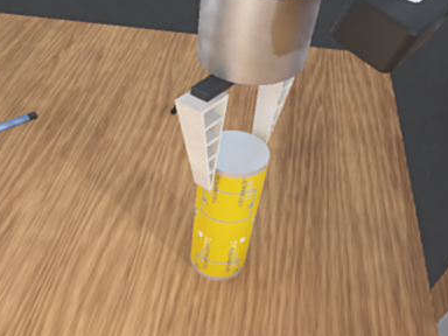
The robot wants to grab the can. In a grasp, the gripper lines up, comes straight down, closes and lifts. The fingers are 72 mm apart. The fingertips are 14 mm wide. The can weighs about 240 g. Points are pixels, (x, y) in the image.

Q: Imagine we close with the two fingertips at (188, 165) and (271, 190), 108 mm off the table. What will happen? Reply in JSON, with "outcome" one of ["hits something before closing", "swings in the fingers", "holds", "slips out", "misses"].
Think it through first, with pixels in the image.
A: Way in: clear.
The fingers overlap it by 26 mm from their tips.
Width at the pads: 52 mm
Once gripped, the pads press on it head-on.
Weight: about 240 g
Center of mass: (225, 211), 2 mm horizontally from the middle of where it's gripped
The pads can hold that.
Answer: {"outcome": "holds"}
